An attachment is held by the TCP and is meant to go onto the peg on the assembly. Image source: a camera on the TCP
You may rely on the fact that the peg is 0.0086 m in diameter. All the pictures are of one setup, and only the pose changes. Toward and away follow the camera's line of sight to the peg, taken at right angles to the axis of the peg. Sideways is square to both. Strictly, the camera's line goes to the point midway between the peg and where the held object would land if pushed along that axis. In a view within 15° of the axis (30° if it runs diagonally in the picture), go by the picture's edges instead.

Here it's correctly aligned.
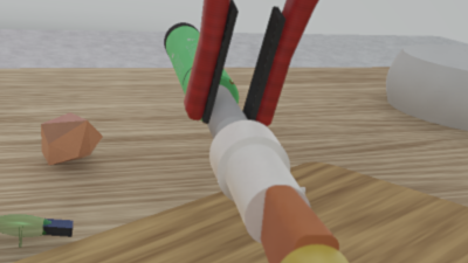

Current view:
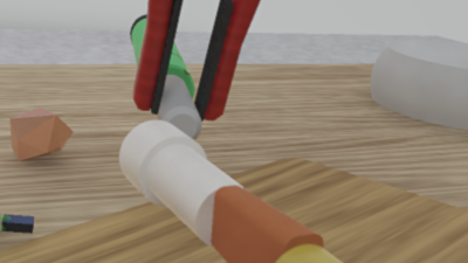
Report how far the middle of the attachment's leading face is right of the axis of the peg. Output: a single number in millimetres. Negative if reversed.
-7
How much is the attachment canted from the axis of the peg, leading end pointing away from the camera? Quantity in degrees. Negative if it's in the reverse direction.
-6
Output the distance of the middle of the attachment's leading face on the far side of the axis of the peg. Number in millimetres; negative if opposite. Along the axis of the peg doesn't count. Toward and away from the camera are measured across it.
1
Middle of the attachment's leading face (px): (151,153)
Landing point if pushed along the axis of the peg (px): (149,140)
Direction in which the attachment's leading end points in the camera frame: [-0.33, -0.41, 0.85]

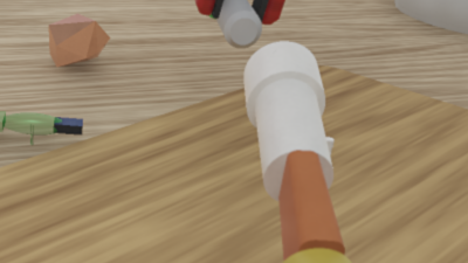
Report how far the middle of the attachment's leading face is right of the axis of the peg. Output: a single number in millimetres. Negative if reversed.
2
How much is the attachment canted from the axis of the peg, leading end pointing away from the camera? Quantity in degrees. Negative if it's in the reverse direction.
-6
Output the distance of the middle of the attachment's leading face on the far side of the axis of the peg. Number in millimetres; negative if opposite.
1
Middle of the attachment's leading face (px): (280,74)
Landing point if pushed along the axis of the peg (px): (254,31)
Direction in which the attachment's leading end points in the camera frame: [0.07, -0.67, 0.74]

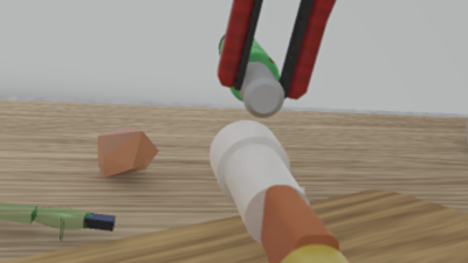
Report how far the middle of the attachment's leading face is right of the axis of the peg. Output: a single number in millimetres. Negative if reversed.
-4
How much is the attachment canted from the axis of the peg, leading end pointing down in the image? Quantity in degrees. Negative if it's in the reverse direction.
-5
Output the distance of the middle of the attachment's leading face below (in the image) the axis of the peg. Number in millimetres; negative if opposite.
10
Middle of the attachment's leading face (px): (243,153)
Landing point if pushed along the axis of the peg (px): (241,143)
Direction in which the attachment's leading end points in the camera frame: [-0.02, -0.42, 0.91]

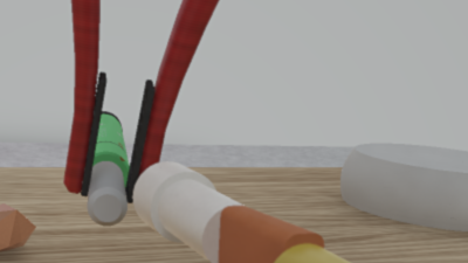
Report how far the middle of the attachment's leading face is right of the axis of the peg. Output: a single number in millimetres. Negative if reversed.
12
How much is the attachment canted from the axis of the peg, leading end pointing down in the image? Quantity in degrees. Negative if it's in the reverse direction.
0
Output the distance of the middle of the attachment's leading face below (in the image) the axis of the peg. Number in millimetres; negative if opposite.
-4
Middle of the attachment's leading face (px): (165,195)
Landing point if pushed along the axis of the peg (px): (163,190)
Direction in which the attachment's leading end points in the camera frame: [-0.28, -0.27, 0.92]
